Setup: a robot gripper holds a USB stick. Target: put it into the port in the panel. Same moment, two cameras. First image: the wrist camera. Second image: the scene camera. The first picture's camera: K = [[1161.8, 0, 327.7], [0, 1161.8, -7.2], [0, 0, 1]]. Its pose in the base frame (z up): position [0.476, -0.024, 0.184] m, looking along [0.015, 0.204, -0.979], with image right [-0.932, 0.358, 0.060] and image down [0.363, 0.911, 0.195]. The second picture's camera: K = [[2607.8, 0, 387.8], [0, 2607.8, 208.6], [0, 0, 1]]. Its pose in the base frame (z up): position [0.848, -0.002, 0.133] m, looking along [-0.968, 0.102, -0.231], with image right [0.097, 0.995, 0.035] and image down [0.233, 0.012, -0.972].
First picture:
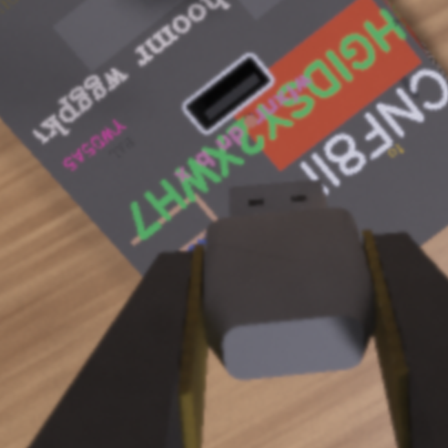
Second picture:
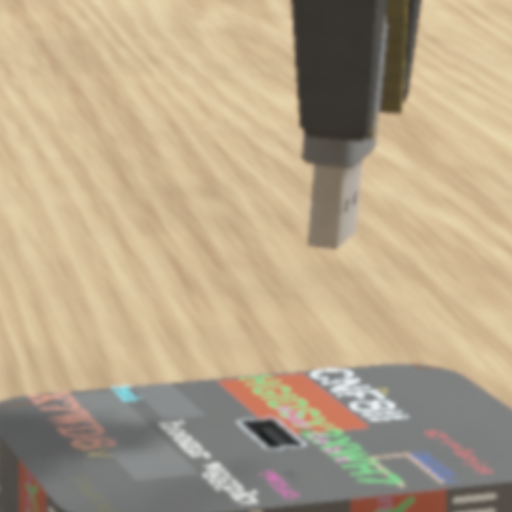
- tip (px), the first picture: (276, 198)
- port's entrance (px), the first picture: (228, 93)
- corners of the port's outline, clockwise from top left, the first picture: (184, 106), (250, 54), (272, 81), (206, 132)
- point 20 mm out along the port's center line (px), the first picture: (224, 135)
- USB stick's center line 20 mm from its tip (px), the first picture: (285, 272)
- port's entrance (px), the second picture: (270, 433)
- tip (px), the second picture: (331, 239)
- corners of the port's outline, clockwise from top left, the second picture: (238, 421), (272, 418), (304, 445), (269, 448)
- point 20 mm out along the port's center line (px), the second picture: (274, 296)
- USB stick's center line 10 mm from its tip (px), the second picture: (337, 169)
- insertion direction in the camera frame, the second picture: [-0.04, 0.97, 0.23]
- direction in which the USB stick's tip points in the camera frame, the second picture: [-0.09, 0.97, 0.21]
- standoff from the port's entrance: 27 mm
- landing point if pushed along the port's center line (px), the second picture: (326, 424)
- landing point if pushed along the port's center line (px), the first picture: (273, 132)
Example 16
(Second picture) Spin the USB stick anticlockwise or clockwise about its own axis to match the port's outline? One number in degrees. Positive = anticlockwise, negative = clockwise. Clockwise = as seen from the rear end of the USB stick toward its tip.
35
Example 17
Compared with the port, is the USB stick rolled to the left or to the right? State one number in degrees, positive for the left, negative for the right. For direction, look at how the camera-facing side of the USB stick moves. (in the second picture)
35
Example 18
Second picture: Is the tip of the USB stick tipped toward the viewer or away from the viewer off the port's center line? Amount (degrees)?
1° toward
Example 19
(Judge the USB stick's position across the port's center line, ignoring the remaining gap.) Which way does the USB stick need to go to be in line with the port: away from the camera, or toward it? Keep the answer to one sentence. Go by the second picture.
It needs to go toward the camera.
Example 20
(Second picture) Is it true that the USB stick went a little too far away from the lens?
Yes
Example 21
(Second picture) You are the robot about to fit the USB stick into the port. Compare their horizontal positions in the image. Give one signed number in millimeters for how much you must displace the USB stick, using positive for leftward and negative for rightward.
+8 mm
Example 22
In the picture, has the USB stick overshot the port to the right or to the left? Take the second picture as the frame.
It has overshot to the right.
